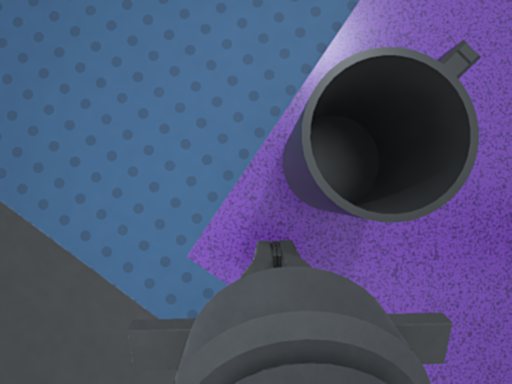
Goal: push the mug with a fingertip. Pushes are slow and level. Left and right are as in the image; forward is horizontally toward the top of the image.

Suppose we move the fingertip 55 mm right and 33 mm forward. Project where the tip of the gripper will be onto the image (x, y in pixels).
[363, 200]

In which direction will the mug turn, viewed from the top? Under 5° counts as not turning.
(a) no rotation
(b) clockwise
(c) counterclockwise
c

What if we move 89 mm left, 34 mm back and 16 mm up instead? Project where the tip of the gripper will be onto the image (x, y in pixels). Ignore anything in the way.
[118, 321]

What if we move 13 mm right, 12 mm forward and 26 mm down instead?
[290, 230]
